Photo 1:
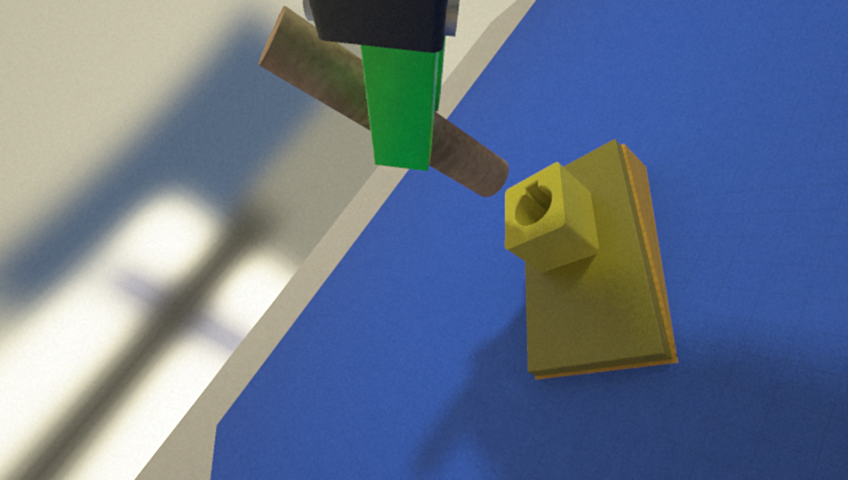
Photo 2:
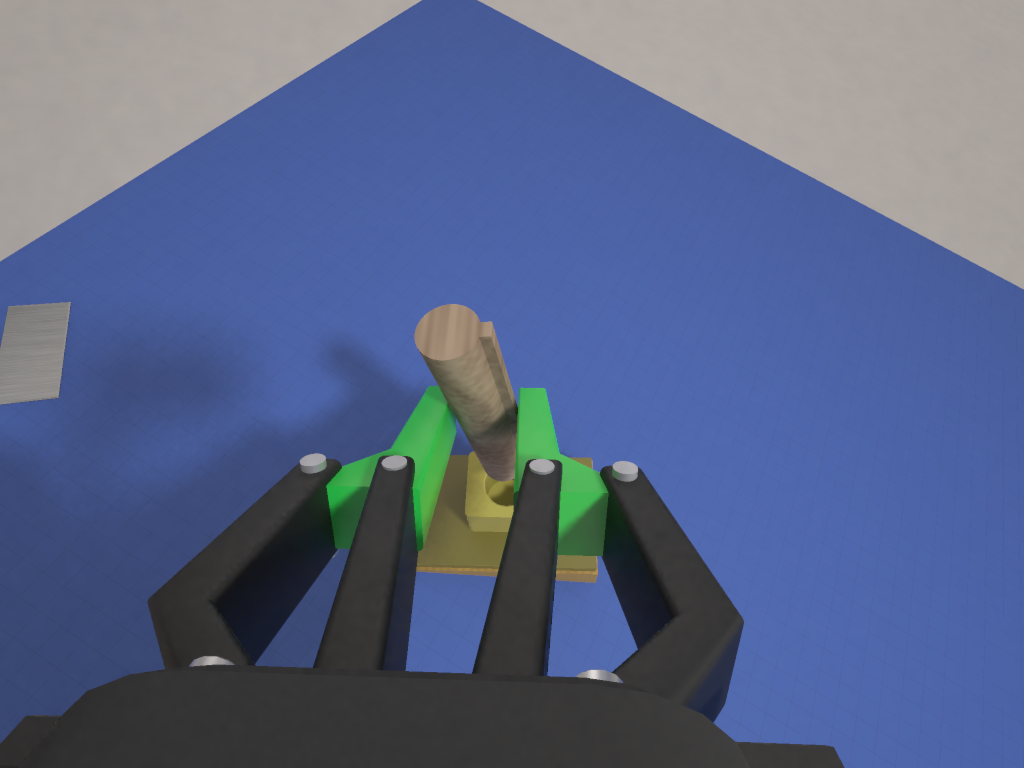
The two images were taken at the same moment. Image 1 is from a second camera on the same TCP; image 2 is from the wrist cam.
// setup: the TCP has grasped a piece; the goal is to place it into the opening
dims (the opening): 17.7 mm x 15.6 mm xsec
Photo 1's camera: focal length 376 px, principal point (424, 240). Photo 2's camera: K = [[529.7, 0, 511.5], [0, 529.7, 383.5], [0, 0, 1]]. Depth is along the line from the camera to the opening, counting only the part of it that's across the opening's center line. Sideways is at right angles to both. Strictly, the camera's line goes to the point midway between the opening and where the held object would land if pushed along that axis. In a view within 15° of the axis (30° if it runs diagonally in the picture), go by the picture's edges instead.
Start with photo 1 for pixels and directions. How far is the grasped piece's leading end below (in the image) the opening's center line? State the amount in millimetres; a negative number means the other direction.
0.9
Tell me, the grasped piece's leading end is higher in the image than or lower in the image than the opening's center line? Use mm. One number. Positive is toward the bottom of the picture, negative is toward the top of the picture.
0.9
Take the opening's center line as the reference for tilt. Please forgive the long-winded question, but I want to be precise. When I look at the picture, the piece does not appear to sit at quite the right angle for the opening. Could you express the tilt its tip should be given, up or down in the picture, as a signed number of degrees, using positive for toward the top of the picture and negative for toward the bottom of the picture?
-4.0°
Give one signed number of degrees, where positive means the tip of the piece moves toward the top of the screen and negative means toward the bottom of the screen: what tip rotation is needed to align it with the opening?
-4.0
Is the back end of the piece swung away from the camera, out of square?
No
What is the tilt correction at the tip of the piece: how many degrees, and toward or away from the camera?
6.3° toward the camera
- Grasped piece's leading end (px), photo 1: (492, 177)
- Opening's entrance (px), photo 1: (531, 205)
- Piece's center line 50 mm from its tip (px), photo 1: (360, 93)
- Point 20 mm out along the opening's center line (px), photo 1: (494, 175)
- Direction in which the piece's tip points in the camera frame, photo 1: [0.76, 0.33, 0.56]
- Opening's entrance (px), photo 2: (506, 483)
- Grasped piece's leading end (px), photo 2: (503, 460)
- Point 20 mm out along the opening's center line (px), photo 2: (505, 463)
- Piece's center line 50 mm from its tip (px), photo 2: (471, 385)
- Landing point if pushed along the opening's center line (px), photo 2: (505, 481)
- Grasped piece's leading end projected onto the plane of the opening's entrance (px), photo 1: (529, 207)
